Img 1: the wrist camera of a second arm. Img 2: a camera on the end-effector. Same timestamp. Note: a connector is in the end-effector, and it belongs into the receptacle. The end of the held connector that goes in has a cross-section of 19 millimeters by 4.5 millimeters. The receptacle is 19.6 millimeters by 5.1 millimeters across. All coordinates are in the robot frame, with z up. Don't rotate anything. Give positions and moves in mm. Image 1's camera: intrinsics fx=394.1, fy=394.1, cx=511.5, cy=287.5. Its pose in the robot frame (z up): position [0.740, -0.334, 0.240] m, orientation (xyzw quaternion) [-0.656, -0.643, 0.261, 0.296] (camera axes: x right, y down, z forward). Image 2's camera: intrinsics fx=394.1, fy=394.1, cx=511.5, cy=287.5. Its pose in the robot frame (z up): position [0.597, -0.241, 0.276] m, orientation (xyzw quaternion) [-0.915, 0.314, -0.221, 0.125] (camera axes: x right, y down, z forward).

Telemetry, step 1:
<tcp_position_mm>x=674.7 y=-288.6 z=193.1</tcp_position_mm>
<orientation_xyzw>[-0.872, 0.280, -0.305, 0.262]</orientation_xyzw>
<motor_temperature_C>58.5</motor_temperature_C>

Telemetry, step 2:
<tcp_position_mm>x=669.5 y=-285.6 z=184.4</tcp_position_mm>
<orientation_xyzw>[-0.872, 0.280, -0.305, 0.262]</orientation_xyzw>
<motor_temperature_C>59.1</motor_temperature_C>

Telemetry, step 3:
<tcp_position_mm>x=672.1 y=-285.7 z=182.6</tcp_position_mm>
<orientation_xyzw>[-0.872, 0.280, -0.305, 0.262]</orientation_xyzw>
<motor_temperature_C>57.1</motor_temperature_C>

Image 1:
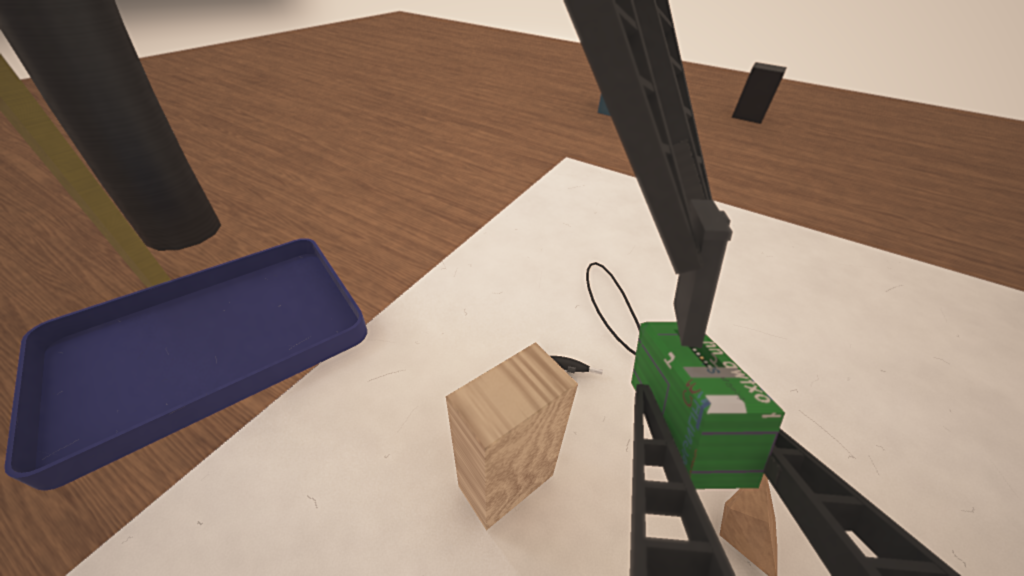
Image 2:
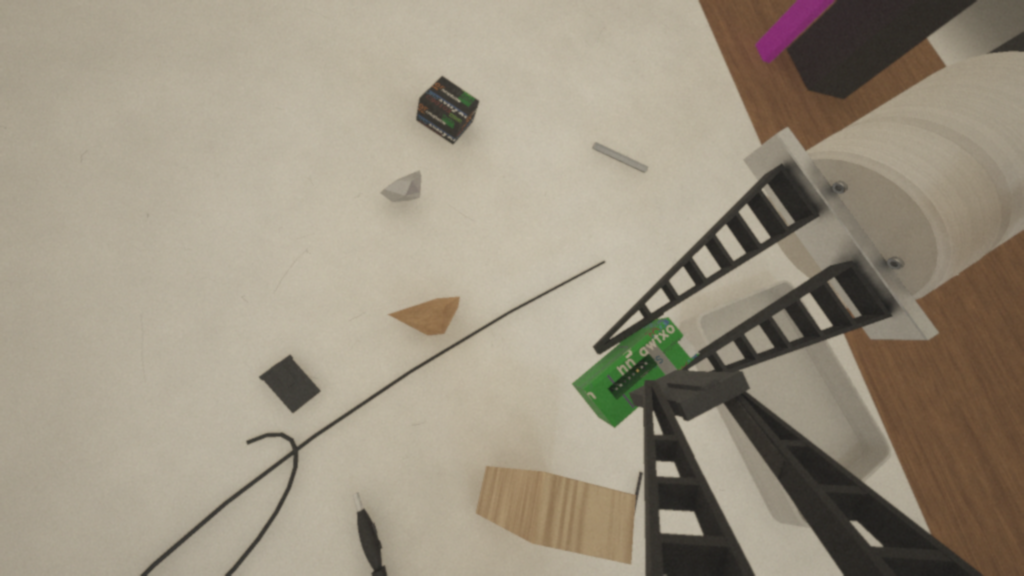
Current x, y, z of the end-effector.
x=672.1 y=-285.7 z=182.6
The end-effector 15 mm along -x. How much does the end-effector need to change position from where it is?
x=-15.0 y=0.0 z=0.0
